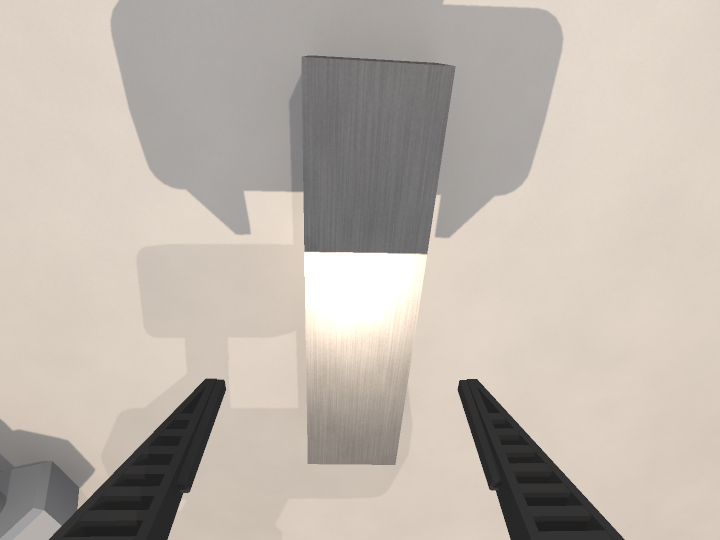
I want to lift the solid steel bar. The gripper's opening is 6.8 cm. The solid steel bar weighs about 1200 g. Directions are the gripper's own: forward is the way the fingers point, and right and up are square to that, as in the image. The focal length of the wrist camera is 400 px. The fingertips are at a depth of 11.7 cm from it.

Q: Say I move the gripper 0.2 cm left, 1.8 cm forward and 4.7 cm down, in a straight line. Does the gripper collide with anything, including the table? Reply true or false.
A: false
